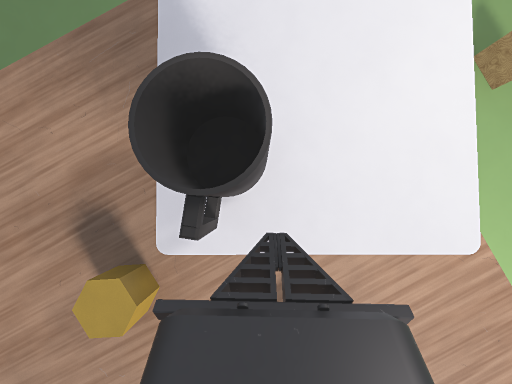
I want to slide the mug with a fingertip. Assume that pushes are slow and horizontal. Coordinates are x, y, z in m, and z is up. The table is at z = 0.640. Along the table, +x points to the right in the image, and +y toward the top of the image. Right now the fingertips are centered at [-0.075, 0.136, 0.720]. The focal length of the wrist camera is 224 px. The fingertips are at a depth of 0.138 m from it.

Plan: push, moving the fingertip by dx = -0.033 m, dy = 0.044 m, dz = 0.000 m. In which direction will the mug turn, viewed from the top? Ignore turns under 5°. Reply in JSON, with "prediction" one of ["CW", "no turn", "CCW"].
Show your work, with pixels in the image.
The push goes from [276, 234] to [223, 164].
In the image, it goes mostly up.
The center of mass is at [216, 153]. Projected to the push's height, it's at [204, 140].
The push's line passes through the center of mass.
Pushing up, through the center of mass, slides it with almost no turn.
Answer: {"prediction": "no turn"}

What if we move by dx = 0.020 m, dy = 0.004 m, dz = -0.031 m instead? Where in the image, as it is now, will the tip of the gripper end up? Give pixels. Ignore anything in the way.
[300, 223]

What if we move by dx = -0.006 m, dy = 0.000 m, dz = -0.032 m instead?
[265, 228]

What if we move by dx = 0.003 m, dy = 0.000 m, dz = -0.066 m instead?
[274, 223]

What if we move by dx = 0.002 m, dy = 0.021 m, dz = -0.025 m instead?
[277, 201]

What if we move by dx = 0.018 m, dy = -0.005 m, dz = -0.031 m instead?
[297, 234]

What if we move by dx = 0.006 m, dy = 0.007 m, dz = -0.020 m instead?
[282, 220]

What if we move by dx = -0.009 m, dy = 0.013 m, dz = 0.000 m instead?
[260, 213]

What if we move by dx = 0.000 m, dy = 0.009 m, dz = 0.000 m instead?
[276, 220]
